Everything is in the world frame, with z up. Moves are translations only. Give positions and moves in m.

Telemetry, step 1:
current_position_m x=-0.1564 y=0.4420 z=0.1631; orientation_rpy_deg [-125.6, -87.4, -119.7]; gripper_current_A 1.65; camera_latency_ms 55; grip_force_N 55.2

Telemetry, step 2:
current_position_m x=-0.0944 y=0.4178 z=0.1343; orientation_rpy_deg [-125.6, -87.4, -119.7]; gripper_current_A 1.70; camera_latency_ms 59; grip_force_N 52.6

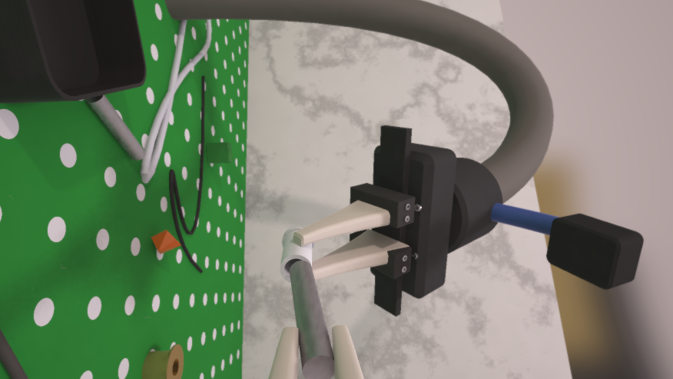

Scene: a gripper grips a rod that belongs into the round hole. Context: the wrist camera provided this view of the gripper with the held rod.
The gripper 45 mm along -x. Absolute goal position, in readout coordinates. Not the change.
x=-0.1394 y=0.4178 z=0.1343
